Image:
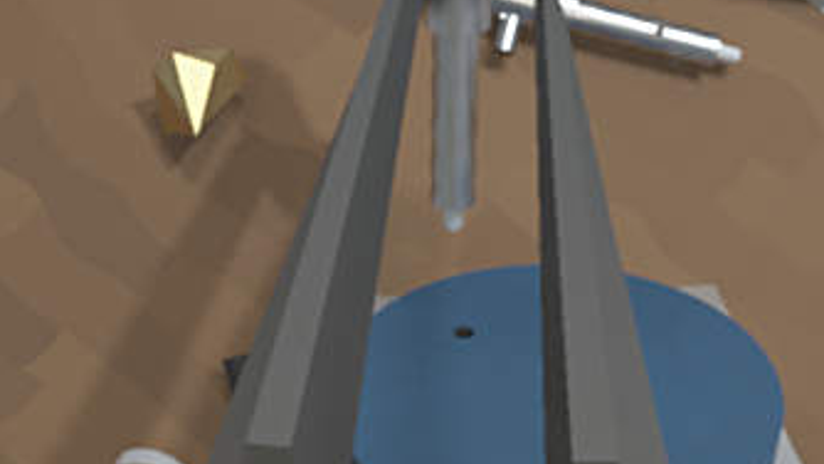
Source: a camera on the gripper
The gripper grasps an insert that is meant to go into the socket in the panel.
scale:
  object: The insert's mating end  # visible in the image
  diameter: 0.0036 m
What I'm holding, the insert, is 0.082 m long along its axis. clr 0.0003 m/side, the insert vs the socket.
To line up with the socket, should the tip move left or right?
Right
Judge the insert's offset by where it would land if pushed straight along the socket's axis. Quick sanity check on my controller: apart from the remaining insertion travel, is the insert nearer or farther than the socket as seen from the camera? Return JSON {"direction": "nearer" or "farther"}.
{"direction": "nearer"}
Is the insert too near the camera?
Yes
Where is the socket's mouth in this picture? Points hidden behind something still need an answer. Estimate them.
[463, 332]
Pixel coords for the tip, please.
[452, 228]
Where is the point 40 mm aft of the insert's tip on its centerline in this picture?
[456, 22]
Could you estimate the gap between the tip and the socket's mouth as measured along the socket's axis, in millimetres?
25.5 mm
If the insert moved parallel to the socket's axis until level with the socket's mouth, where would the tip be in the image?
[451, 339]
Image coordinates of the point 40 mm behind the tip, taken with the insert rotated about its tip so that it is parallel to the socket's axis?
[456, 22]
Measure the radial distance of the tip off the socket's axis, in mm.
3.3 mm
